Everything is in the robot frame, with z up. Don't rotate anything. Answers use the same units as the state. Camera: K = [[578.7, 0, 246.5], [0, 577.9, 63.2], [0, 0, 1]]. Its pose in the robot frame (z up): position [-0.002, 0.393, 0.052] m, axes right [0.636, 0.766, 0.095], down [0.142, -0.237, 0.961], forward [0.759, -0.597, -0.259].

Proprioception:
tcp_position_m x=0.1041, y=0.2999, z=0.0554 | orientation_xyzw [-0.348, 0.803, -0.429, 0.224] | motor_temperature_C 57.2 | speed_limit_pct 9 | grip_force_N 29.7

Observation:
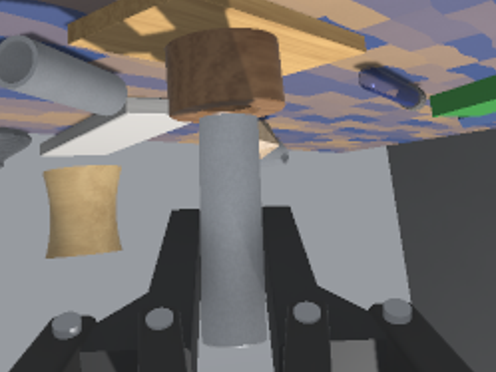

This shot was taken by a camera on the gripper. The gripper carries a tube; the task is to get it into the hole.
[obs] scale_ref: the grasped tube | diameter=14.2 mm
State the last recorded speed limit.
9%
